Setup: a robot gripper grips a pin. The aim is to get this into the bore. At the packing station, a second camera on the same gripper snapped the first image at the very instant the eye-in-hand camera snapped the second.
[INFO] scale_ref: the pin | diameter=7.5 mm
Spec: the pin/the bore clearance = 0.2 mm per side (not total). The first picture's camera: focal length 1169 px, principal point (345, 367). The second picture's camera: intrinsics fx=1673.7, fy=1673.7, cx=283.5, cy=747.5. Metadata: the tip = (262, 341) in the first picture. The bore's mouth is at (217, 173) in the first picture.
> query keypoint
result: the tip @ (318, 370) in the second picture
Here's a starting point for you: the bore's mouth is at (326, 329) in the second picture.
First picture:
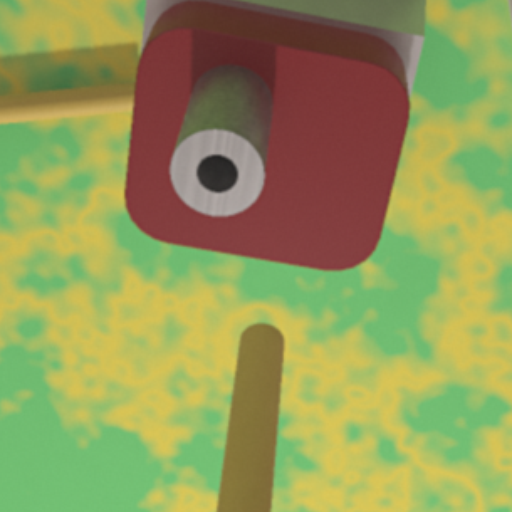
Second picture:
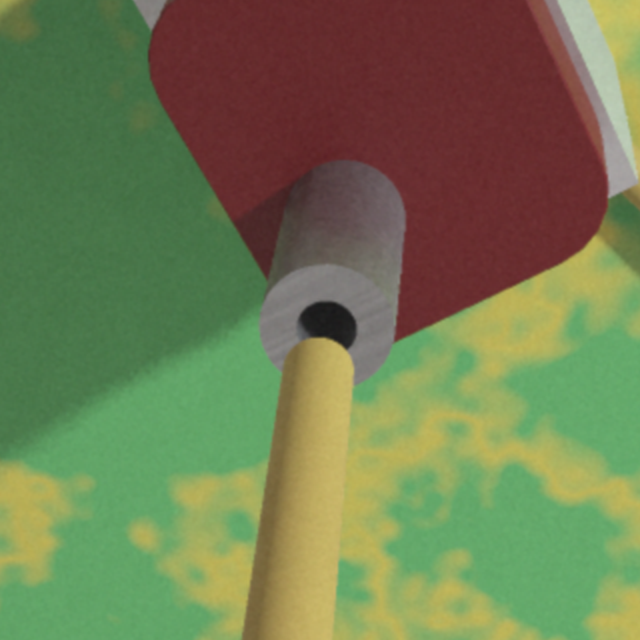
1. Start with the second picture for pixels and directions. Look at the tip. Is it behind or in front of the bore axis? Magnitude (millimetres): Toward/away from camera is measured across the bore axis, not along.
In front, 15.6 mm
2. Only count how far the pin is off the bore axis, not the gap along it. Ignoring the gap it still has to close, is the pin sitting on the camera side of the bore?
Yes
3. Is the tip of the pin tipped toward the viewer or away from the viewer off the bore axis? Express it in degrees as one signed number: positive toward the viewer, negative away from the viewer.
-1
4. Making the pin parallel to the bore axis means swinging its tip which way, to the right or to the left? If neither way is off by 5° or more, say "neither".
neither
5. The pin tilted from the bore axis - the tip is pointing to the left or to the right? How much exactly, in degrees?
Left, 1°
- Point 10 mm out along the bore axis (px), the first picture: (212, 196)
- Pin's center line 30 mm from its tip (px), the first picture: (249, 458)
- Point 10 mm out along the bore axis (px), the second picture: (320, 365)
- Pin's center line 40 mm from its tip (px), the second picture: (293, 581)
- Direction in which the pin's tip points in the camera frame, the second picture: [0.07, -0.63, 0.77]
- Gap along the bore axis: 41.1 mm
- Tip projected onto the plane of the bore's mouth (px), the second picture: (344, 214)
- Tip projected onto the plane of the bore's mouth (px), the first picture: (274, 228)
